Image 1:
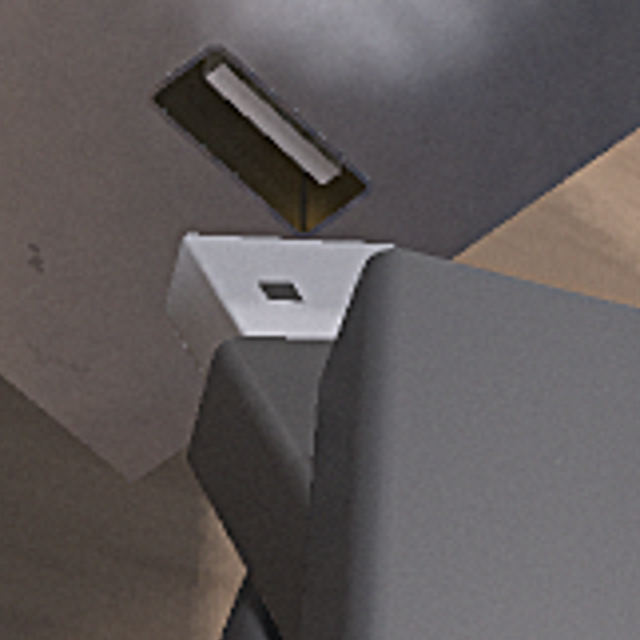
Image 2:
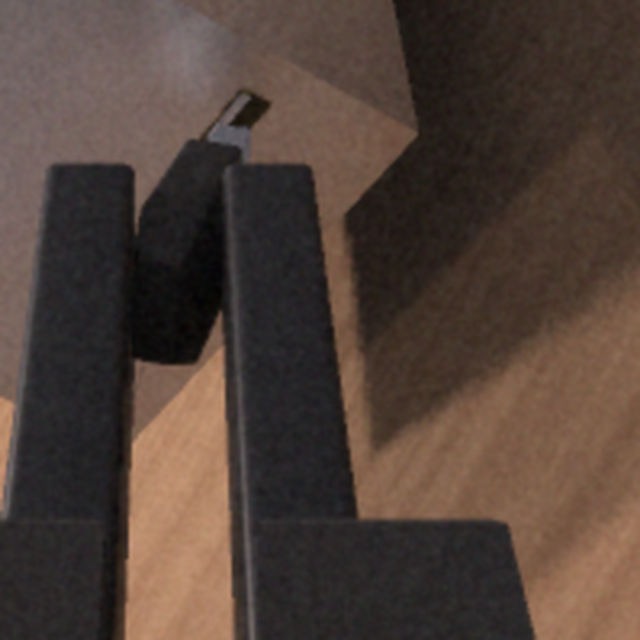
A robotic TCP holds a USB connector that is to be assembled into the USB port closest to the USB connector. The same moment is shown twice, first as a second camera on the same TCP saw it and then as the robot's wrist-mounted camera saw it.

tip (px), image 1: (280, 276)
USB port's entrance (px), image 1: (260, 143)
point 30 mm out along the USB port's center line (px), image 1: (238, 539)
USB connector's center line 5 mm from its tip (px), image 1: (313, 326)
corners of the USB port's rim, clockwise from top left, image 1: (149, 97), (216, 47), (369, 187), (302, 235)
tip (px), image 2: (232, 170)
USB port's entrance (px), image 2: (232, 125)
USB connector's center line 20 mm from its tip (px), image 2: (195, 238)
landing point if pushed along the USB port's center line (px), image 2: (232, 117)
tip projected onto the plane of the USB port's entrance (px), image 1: (285, 149)
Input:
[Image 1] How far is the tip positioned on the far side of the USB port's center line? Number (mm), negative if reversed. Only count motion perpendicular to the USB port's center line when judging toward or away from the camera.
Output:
0.3
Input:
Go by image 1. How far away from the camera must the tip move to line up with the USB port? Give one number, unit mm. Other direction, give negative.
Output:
-0.3
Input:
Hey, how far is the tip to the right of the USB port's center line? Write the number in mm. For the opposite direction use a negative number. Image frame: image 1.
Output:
1.4
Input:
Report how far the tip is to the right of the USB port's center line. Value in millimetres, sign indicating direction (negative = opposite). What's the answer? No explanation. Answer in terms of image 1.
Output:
1.4
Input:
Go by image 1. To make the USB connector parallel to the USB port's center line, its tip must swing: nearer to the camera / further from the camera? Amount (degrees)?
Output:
8° nearer
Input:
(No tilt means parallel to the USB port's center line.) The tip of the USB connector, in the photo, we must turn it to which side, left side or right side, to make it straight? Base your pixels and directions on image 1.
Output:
right
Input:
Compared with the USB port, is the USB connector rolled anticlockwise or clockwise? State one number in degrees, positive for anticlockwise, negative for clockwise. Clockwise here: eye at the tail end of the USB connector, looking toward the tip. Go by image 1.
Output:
32
